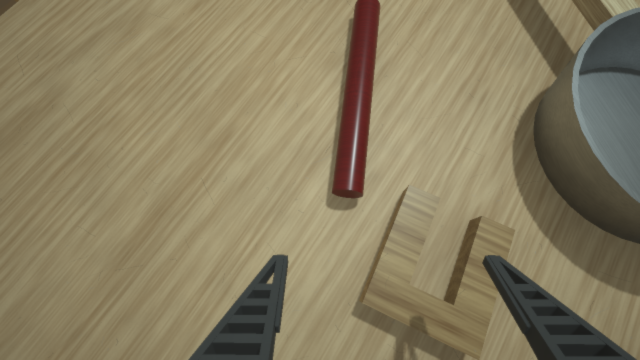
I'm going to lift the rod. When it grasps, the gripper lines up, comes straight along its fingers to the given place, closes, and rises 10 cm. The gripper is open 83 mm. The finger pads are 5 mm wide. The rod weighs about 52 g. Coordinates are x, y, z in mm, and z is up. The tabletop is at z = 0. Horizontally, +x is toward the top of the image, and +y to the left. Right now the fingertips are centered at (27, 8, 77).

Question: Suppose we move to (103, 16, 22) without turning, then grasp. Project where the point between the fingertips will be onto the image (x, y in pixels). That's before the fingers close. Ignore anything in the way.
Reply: (350, 146)

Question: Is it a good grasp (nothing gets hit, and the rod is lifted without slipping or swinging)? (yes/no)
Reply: no
